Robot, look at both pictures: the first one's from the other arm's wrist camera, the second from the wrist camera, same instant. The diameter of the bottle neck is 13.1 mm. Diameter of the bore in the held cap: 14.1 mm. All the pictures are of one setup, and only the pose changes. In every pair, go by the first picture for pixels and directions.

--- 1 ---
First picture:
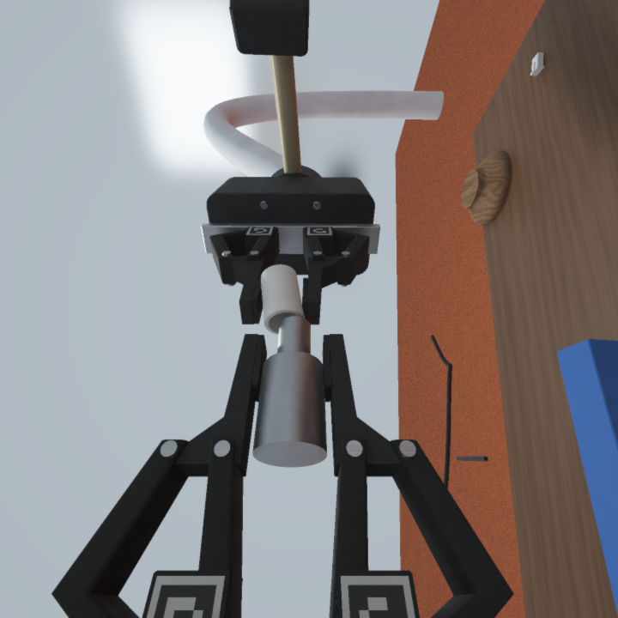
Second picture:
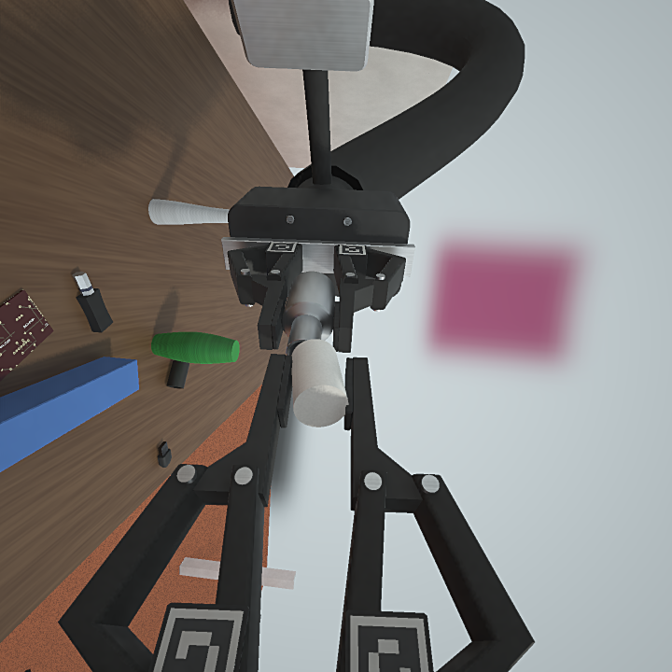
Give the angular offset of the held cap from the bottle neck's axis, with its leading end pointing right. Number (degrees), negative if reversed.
8.9
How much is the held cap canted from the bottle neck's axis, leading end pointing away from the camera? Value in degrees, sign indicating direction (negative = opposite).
2.9
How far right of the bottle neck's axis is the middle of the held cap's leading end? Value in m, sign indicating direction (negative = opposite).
-0.0044
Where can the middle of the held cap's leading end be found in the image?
(284, 323)
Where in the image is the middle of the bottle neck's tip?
(295, 326)
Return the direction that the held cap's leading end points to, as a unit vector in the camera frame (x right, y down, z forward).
[0.15, 0.76, -0.63]

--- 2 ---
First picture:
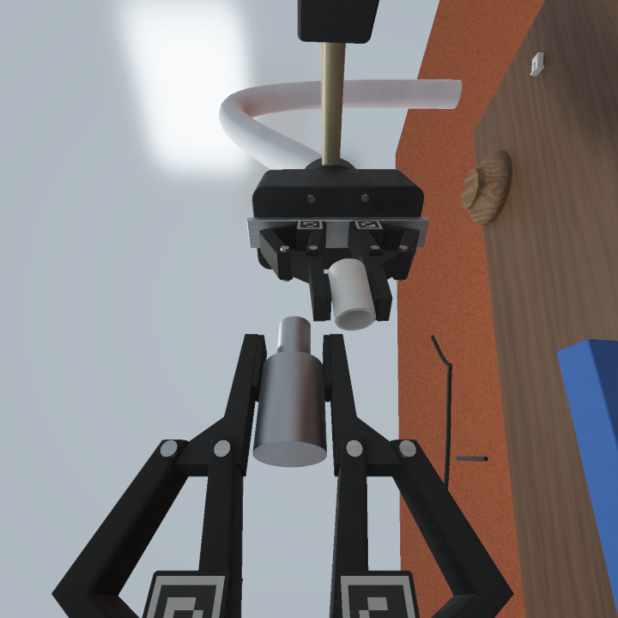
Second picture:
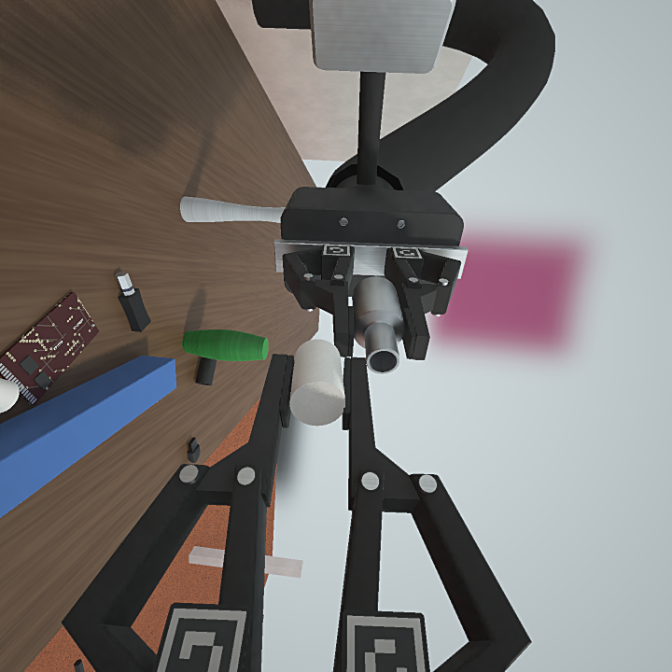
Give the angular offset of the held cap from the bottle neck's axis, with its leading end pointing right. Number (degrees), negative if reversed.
3.4
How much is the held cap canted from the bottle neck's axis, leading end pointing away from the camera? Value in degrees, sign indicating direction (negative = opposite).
8.1
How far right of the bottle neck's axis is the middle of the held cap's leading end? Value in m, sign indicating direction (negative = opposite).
0.0254
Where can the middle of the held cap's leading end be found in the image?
(355, 320)
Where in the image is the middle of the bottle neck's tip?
(295, 326)
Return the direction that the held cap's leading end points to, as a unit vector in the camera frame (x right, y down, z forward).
[0.07, 0.81, -0.58]
